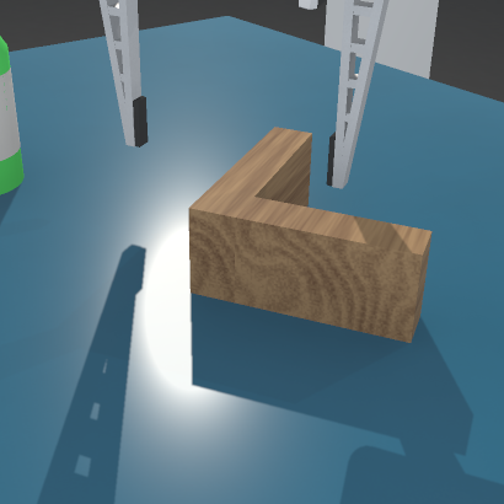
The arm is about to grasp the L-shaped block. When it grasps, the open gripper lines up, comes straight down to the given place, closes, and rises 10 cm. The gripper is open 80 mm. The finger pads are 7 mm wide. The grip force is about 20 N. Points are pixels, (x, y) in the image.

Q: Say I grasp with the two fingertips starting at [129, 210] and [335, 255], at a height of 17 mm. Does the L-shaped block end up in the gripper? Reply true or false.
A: false
